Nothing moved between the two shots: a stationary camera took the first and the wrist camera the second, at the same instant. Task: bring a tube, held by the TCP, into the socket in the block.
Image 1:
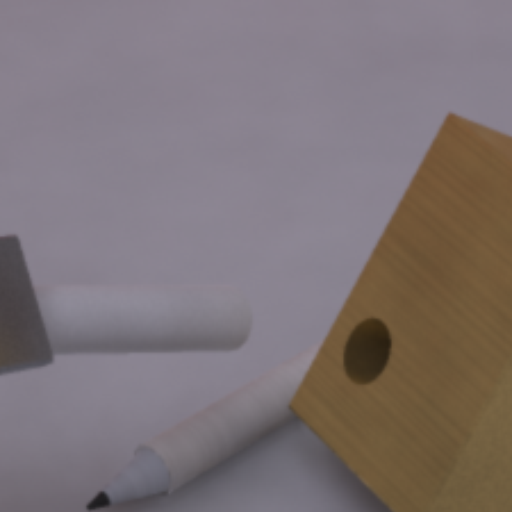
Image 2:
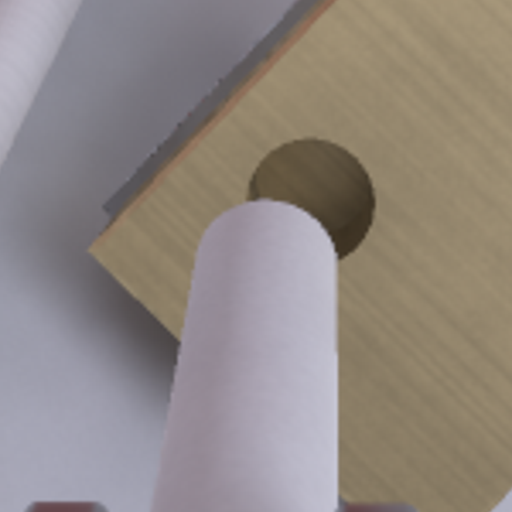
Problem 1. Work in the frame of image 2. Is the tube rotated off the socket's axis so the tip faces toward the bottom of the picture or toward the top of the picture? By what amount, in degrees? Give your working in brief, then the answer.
Tip at [266, 265]
30 mm back along its center line: [248, 461]
If it were straight, that would be at [244, 357]
The difference has a component of 106.8 px toward the bottom of the picture
At about 14.84 px/mm, that's 106.8 / 14.84 = 7.2 mm
Its rear end leans asin(7.2 / 30) = 14° that way, so its tip points toward the top of the picture
=> Up, 14°
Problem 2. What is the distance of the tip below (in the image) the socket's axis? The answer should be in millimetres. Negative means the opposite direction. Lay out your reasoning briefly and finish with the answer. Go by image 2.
Tip at [266, 265], socket at [310, 202]
Gap along the axis ≈ 31.6 mm
Pushed straight in, it lands at [281, 202]
Its miss has a component of 0.5 px toward the bottom of the picture
Scale that way ≈ 9.73 px/mm
Offset = 0.5 / 9.73 = 0.1 mm
=> 0.1
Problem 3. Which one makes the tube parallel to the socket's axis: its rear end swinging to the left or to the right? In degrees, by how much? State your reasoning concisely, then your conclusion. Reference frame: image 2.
Tip at [266, 265]
30 mm back along its center line: [248, 461]
If it were straight, that would be at [244, 357]
The difference has a component of 3.5 px to the right
At about 14.86 px/mm, that's 3.5 / 14.86 = 0.2 mm
Its rear end leans asin(0.2 / 30) = 0° that way
=> 0°
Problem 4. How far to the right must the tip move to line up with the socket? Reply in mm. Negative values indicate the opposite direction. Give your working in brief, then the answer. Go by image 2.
Tip at [266, 265], socket at [310, 202]
Gap along the axis ≈ 31.6 mm
Pushed straight in, it lands at [281, 202]
Its miss has a component of 29.4 px to the left
Scale that way ≈ 9.75 px/mm
Offset = 29.4 / 9.75 = 3.0 mm
=> 3.0
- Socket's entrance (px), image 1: [367, 351]
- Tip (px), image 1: [229, 318]
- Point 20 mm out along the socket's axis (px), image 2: [305, 239]
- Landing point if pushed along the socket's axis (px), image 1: [356, 355]
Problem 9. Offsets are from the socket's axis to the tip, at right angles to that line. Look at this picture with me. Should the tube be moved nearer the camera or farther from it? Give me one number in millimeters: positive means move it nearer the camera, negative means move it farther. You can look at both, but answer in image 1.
+2.7 mm
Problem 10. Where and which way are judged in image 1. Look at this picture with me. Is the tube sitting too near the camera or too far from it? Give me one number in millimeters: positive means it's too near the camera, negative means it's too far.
-2.7 mm
